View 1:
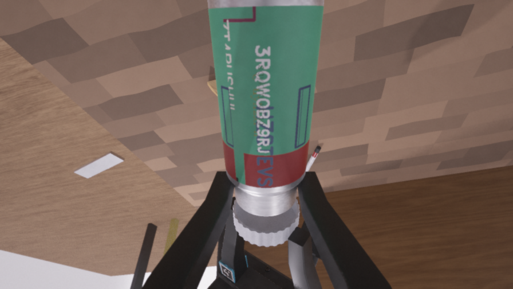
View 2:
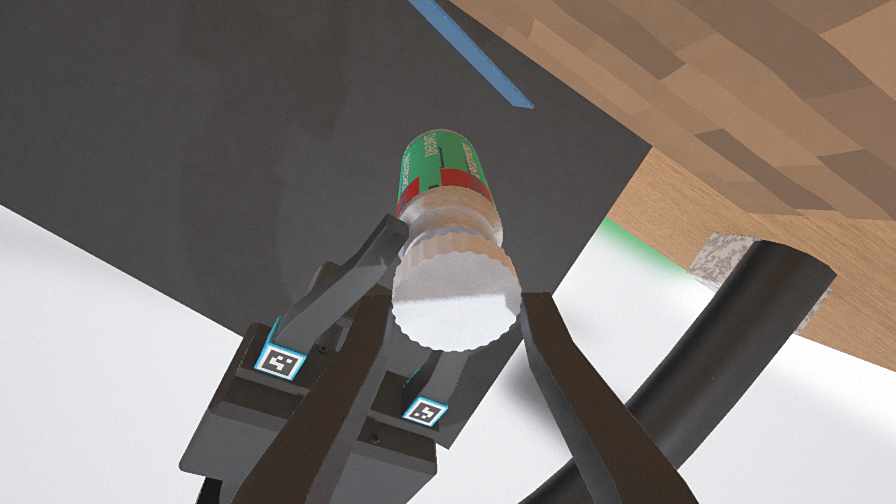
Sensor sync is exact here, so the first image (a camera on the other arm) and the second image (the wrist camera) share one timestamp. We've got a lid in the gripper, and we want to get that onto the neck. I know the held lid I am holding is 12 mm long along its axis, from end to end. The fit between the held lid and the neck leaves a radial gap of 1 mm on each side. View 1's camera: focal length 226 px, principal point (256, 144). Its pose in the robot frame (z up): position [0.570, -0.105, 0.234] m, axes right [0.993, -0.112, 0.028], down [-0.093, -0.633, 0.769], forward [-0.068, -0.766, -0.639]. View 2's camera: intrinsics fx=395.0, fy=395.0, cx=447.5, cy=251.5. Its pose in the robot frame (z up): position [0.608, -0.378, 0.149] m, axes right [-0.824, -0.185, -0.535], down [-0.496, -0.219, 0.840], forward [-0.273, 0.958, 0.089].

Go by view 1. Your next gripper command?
It's lined up and straight, so push it straight on.
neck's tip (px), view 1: (265, 193)
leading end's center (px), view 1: (266, 205)
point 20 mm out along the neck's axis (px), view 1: (265, 216)
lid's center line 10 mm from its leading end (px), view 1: (266, 216)
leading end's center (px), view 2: (454, 284)
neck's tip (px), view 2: (452, 268)
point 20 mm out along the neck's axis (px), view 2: (456, 302)
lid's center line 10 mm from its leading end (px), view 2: (457, 302)
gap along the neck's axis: 11 mm
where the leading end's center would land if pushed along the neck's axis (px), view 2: (452, 267)
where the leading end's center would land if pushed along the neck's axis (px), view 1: (266, 193)
